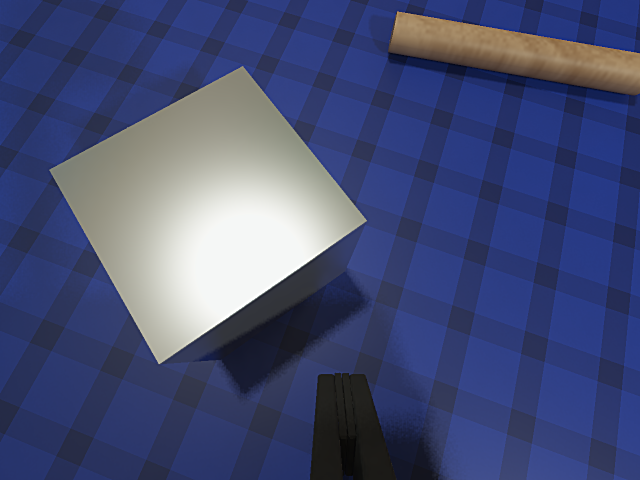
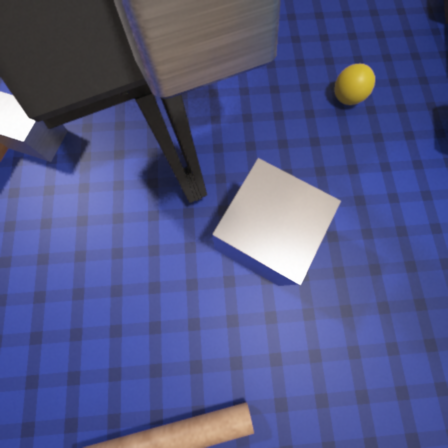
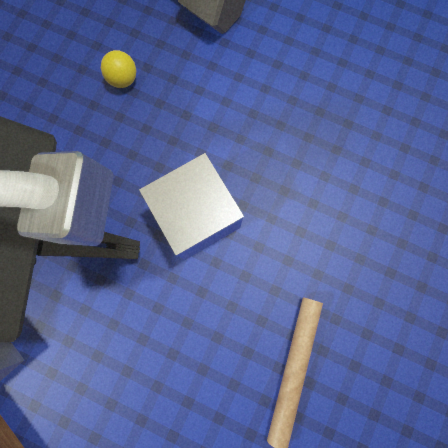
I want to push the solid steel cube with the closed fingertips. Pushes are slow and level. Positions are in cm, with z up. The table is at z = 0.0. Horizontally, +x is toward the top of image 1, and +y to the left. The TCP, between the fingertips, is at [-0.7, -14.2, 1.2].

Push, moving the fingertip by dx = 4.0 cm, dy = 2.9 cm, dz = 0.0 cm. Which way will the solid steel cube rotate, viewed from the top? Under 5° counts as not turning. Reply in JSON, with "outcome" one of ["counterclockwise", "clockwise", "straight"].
{"outcome": "straight"}

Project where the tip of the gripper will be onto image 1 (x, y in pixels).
[256, 266]

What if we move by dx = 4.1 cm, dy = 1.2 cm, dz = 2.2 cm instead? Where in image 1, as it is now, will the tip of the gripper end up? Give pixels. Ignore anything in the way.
[304, 246]
